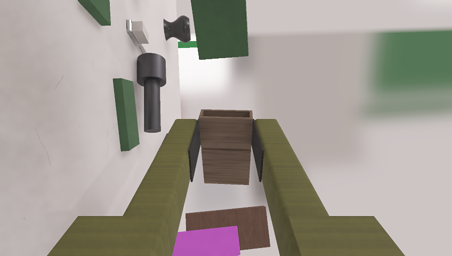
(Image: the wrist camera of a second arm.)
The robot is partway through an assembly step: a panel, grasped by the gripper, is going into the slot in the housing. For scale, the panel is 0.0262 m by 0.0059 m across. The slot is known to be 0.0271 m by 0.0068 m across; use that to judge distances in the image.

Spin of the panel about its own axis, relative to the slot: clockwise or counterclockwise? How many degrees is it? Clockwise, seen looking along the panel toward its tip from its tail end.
Clockwise, 3 degrees

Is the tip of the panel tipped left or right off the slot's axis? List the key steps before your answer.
Tip at (224, 57)
20 mm back along its center line: (220, 15)
If it were straight, that would be at (223, 16)
The difference has a component of 3.4 px left
At about 2.03 px/mm, that's 3.4 / 2.03 = 1.7 mm
Its tail end leans asin(1.7 / 20) = 5° that way, so its tip points right
Answer: Right

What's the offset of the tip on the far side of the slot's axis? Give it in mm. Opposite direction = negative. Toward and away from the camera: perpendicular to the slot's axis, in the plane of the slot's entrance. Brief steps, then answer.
Tip at (224, 57), slot at (226, 113)
Gap along the axis ≈ 29.7 mm
Pushed straight in, it lands at (224, 106)
Its miss has a component of 7.1 px away from the camera
Scale that way ≈ 0.82 px/mm
Offset = 7.1 / 0.82 = 8.7 mm
Answer: 8.7

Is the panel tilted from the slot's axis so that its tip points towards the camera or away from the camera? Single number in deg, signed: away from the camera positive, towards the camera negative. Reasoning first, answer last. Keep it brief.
If it were straight, the panel would be seen about 74° from end-on
It's seen about 82° from end-on
Its tail end leans 82 - 74 = 8° away from the camera, so its tip points towards the camera
Answer: -8
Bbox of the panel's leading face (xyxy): [199, 54, 248, 60]
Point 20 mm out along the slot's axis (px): (225, 80)
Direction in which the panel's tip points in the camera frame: [0.10, 0.90, 0.42]
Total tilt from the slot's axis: 10 degrees
